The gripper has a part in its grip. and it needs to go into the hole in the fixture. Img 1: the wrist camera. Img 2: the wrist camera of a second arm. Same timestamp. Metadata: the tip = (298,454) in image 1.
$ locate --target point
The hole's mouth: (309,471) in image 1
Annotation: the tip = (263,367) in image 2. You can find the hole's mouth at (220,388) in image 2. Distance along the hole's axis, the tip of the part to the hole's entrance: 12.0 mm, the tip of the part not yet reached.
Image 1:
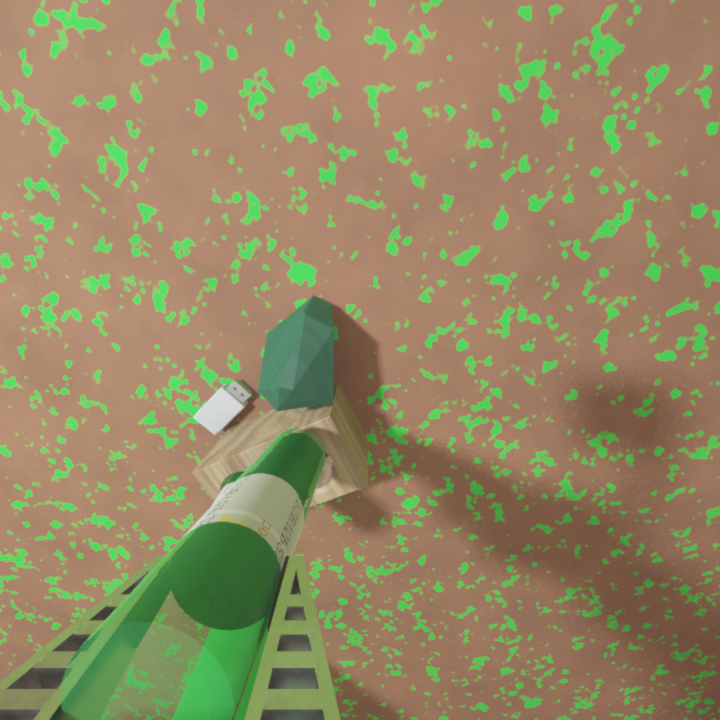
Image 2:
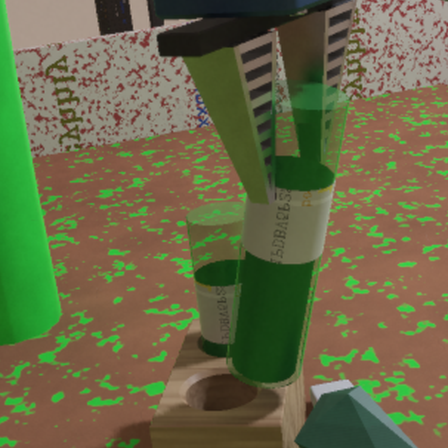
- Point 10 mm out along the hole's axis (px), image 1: (305,483)
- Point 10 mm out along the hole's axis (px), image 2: (217,364)
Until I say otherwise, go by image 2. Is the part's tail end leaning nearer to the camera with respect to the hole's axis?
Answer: Yes
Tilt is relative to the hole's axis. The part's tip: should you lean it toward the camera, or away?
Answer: toward
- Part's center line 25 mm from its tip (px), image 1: (284,478)
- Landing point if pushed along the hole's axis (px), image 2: (266,395)
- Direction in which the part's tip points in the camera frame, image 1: [0.03, -0.07, 1.00]
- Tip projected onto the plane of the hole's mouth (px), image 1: (303,441)
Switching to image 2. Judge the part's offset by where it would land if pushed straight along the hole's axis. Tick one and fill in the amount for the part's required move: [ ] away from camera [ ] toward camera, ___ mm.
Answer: Away from camera, 9.1 mm
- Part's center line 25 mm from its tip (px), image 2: (272,309)
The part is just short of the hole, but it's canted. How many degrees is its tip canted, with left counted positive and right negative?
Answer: +11°
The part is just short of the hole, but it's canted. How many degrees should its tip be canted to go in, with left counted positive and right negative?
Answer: -11°
